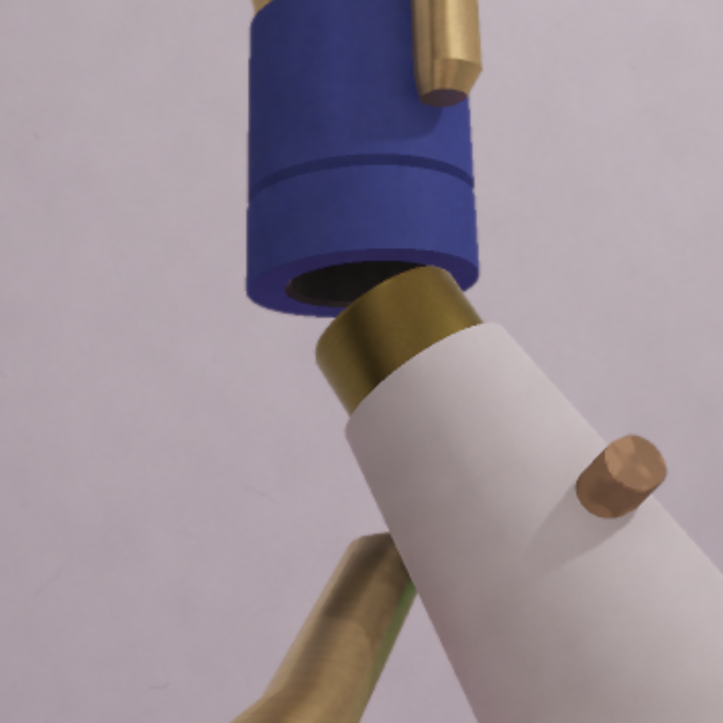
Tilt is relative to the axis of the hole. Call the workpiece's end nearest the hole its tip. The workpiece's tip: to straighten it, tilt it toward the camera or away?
Toward, by 8°.
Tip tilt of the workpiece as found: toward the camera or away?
As found, the tip is tilted 8° away from the camera.
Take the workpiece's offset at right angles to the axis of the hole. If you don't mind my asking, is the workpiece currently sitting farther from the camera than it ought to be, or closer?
closer
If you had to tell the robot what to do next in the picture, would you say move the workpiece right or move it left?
I'd say move it left.
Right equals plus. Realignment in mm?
-1 mm
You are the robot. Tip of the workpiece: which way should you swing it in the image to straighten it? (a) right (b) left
a
